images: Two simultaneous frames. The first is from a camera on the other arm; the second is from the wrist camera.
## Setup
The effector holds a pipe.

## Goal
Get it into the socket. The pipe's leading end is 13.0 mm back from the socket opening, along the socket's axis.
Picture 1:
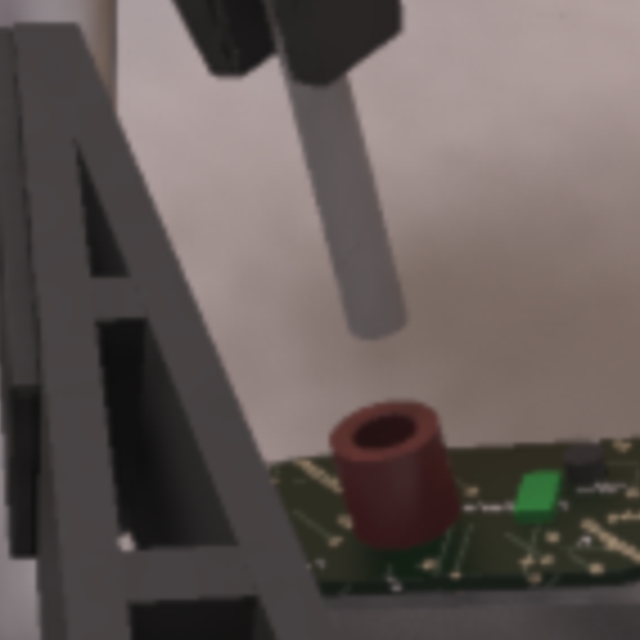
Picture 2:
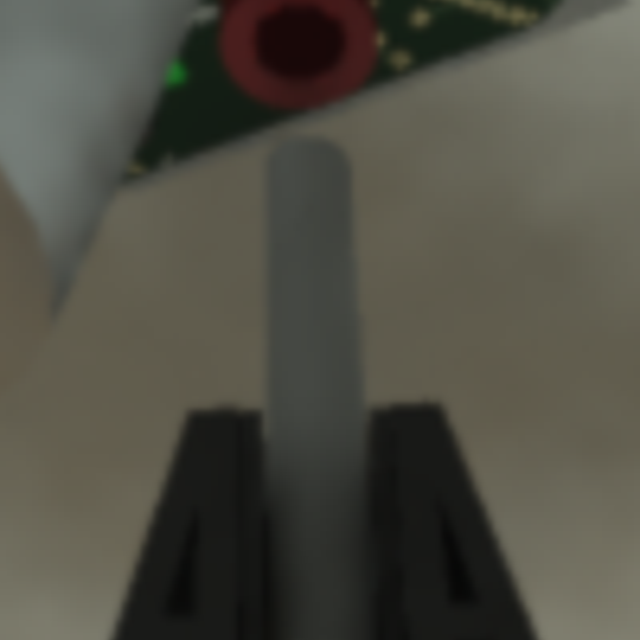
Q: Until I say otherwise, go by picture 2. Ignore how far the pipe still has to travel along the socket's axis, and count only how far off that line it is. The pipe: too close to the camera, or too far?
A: Too far
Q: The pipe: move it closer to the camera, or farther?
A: Closer
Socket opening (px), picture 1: (383, 430)
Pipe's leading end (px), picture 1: (378, 324)
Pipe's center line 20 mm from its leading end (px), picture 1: (343, 183)
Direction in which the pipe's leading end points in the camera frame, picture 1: [0.25, 0.90, 0.36]
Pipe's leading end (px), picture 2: (307, 171)
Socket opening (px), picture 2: (299, 45)
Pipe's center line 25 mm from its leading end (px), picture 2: (314, 366)
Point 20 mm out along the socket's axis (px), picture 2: (303, 181)
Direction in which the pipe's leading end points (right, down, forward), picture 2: [-0.09, -0.71, 0.70]
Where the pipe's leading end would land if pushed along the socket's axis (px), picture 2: (305, 84)
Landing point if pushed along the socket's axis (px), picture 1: (401, 412)
